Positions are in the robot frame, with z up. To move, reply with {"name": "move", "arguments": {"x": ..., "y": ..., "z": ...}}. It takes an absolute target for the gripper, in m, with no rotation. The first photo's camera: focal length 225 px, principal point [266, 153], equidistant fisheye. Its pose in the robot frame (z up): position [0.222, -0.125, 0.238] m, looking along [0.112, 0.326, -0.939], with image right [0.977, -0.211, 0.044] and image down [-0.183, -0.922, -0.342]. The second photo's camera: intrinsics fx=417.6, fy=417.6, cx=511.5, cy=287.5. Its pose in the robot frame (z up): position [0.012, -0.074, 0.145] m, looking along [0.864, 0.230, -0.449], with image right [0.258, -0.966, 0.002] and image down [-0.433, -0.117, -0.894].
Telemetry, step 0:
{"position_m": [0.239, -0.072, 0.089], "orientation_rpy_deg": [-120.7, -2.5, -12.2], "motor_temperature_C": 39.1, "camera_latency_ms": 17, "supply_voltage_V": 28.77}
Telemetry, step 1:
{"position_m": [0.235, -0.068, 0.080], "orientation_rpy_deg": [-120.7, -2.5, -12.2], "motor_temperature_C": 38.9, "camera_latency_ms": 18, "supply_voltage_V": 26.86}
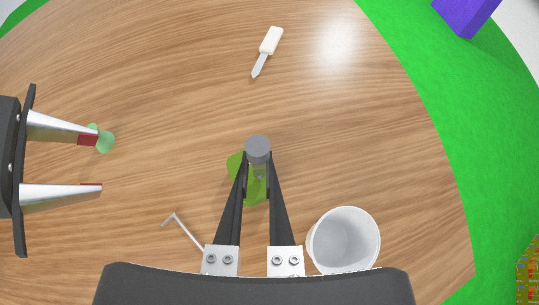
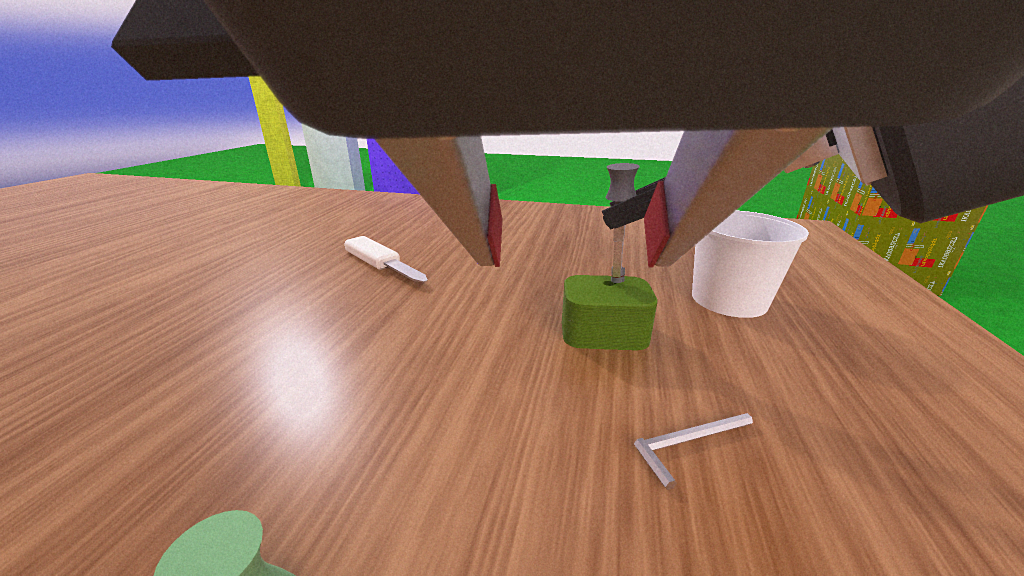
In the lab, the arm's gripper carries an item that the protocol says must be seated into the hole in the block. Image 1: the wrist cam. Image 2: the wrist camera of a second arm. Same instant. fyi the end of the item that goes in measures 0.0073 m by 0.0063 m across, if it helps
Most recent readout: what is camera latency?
18 ms

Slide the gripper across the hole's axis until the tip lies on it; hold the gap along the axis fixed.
{"name": "move", "arguments": {"x": 0.234, "y": -0.064, "z": 0.080}}
